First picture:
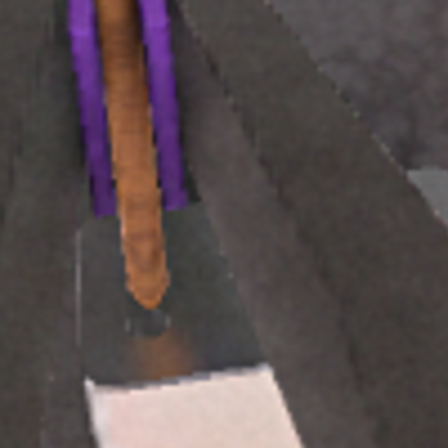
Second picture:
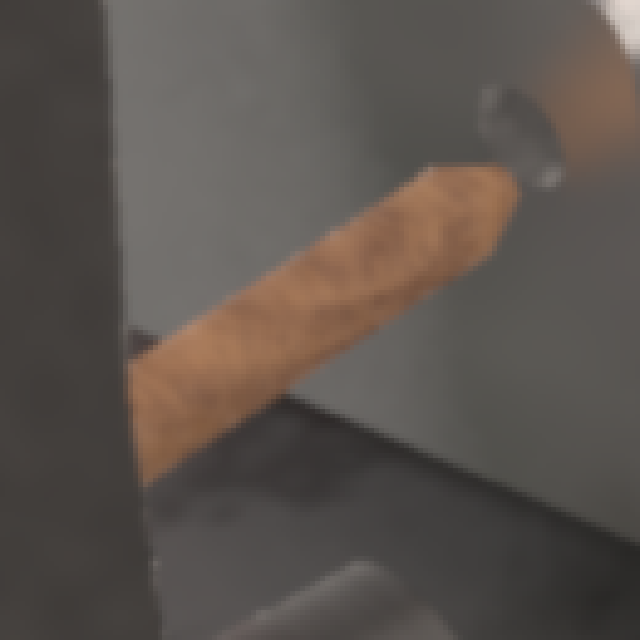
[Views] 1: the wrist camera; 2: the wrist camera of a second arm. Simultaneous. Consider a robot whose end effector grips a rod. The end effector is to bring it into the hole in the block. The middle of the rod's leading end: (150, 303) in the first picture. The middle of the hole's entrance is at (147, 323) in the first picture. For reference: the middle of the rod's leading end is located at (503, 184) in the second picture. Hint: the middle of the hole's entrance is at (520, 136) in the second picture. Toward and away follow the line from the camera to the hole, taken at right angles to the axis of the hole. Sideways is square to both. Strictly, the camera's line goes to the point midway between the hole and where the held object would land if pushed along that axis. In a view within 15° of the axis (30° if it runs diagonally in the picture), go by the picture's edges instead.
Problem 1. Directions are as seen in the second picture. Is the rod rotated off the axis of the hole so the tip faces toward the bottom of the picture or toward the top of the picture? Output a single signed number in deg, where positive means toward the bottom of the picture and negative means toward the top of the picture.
2
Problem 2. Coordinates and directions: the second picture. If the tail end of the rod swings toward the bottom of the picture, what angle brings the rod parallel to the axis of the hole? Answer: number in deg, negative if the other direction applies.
2
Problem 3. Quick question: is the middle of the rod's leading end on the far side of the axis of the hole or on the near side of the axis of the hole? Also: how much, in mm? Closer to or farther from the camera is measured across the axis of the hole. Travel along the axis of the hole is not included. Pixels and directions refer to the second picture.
2 mm to the far side
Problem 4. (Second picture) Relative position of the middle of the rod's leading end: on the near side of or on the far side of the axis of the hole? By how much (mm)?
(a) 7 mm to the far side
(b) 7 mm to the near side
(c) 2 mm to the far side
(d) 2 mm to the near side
c
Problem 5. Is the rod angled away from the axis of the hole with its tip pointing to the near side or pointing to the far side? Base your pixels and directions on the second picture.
Near side
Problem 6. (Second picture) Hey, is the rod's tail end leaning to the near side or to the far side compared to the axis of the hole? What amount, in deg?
3° to the far side
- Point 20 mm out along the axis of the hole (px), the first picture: (123, 199)
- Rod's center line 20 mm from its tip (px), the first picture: (136, 178)
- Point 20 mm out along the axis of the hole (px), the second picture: (248, 332)
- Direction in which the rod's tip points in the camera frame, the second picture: [0.60, -0.45, 0.66]
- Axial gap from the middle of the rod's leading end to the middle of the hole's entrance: 1 mm
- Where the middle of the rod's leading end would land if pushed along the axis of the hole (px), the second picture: (517, 174)
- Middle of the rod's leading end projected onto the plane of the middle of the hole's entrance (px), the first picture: (151, 310)
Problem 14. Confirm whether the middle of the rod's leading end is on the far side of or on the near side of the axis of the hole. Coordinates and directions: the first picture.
Far side
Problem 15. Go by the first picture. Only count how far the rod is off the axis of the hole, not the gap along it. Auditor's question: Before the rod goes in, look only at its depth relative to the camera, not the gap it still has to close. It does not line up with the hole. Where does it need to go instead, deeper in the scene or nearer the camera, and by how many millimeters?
Nearer the camera, 3 mm
